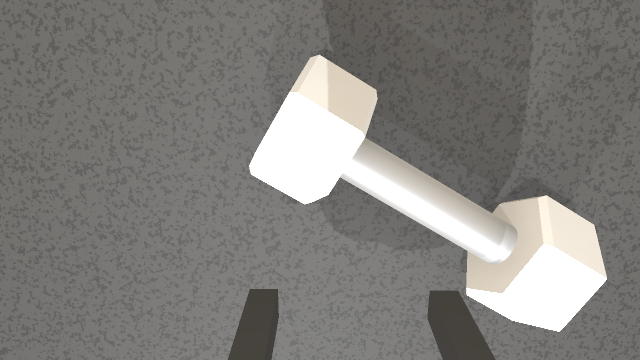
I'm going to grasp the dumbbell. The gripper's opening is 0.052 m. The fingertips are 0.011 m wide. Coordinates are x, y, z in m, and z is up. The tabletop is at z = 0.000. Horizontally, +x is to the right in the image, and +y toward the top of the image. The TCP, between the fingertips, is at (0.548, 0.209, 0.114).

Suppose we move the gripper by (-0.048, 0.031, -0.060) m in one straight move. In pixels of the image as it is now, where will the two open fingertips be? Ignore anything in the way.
(185, 170) and (298, 171)

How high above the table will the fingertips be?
0.055 m

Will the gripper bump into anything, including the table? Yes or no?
Yes
